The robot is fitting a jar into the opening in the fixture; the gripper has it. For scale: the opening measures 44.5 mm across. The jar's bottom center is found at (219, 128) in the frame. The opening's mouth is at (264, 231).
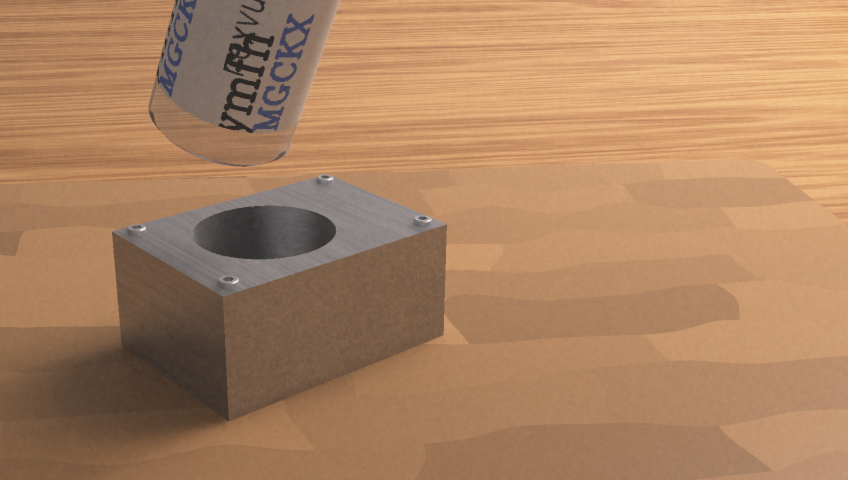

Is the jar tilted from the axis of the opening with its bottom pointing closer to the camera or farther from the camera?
Farther

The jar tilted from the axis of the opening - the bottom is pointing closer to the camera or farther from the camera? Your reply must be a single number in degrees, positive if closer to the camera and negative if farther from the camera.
-14.3

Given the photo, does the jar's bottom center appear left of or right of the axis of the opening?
Left

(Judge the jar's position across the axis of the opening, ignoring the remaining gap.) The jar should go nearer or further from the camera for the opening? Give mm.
Further, 15 mm.

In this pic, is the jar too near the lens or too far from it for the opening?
Too near
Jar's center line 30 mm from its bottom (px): (246, 36)
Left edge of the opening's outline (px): (192, 233)
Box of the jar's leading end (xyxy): [154, 92, 282, 166]
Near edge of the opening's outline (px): (266, 259)
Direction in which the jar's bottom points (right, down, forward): [-0.34, 0.78, 0.53]
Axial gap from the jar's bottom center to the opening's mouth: 38 mm
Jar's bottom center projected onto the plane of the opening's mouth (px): (225, 251)
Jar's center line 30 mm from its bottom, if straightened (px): (214, 23)
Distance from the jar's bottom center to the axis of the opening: 20 mm
